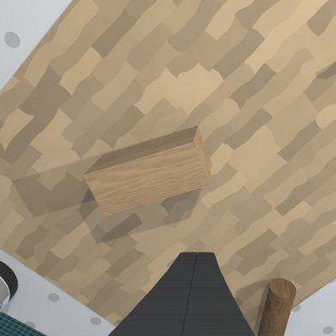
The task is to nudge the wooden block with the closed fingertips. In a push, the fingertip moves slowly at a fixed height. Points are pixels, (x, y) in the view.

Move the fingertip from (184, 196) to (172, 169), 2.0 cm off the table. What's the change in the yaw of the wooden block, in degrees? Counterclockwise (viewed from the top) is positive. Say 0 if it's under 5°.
16
